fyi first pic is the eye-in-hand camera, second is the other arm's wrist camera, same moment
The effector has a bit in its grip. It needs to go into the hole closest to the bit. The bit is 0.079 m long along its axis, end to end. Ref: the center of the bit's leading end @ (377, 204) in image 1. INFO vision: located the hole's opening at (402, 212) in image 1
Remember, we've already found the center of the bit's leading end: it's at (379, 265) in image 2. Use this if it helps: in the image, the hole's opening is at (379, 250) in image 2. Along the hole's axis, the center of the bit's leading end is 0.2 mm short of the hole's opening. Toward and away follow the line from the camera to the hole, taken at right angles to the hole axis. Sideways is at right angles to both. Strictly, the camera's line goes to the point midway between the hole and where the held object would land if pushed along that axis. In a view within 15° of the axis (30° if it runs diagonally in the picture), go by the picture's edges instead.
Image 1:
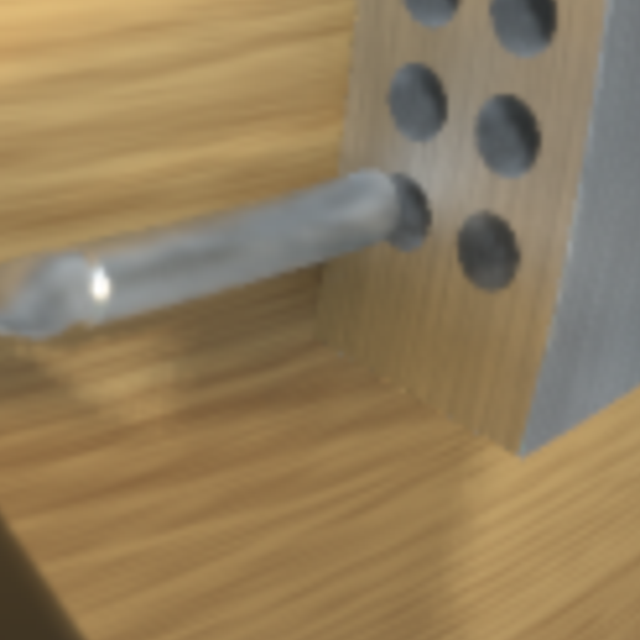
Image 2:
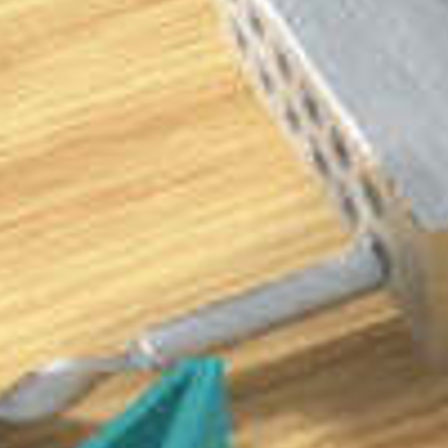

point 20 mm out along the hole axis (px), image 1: (247, 267)
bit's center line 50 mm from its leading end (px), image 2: (47, 390)
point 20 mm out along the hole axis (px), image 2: (250, 301)
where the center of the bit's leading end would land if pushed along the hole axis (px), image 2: (381, 265)
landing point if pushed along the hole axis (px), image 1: (379, 203)

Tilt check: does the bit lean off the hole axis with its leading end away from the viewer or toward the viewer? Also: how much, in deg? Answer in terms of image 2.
toward, 2°

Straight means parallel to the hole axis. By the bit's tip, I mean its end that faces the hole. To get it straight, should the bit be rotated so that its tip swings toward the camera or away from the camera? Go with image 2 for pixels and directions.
Away from the camera

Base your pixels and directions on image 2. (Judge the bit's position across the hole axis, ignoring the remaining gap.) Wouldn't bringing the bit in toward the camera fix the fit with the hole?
Yes

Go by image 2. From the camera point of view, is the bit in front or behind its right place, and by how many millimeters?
Behind, 2.2 mm

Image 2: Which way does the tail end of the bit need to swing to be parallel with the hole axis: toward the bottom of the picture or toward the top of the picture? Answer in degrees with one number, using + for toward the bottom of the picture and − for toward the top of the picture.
1

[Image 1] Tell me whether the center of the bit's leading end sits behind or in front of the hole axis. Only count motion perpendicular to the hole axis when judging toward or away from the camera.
behind

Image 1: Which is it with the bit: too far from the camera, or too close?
Too far from the camera, 2.6 mm.
